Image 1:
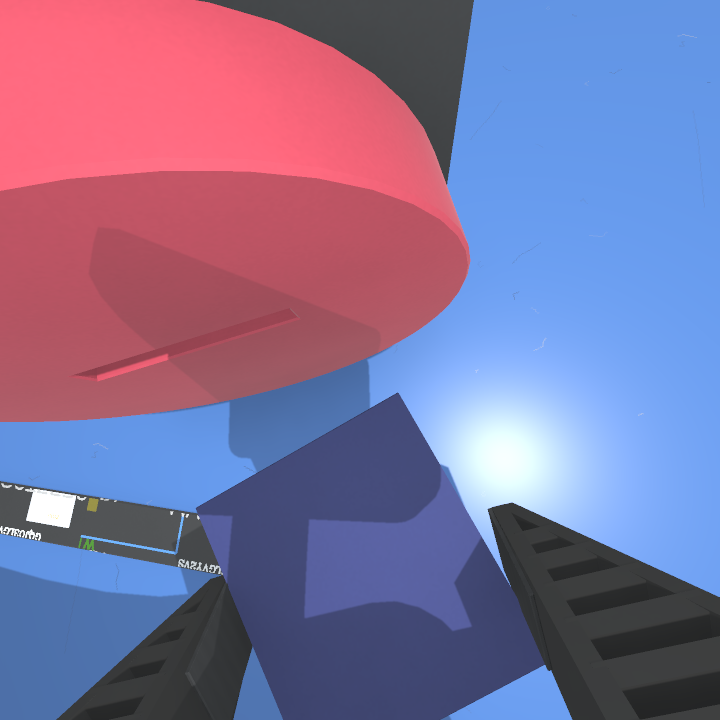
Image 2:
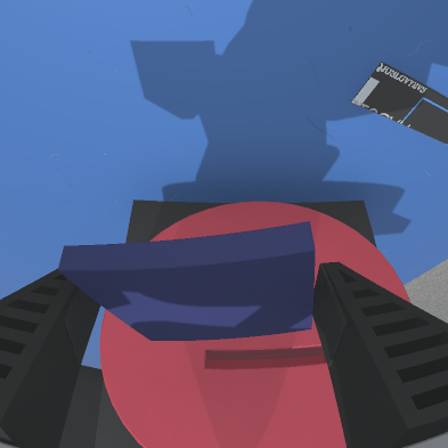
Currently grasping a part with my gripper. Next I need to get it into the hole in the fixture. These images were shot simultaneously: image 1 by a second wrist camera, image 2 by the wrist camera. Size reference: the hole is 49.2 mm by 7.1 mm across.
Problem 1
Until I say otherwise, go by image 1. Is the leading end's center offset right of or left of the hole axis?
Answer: right
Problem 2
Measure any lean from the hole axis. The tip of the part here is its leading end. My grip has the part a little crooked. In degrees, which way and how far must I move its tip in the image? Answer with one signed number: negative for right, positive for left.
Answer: -13°
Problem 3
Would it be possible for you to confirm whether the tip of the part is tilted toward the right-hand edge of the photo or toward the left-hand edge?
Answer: It is tilted toward the left-hand edge.
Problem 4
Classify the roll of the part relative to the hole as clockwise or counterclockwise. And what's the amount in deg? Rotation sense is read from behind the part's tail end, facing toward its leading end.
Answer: counterclockwise, 1°
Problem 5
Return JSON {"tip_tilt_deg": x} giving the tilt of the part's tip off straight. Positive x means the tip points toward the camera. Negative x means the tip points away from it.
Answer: {"tip_tilt_deg": -5}
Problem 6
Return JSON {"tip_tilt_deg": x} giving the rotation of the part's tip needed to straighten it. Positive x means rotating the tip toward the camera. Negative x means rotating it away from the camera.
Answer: {"tip_tilt_deg": 5}
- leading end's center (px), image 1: (299, 449)
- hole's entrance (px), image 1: (187, 347)
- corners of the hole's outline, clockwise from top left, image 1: (71, 376), (288, 309), (298, 319), (97, 380)
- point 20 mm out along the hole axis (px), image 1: (203, 437)
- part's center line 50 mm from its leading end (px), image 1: (422, 698)
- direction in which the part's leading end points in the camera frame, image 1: [-0.48, -0.85, 0.22]
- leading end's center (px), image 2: (228, 330)
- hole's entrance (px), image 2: (274, 358)
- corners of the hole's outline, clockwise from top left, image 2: (205, 349), (338, 343), (340, 360), (205, 368)
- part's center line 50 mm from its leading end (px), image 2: (178, 259)
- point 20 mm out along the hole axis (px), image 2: (285, 346)
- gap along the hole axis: 28 mm
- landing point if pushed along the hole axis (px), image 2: (224, 348)
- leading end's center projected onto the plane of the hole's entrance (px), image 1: (271, 328)
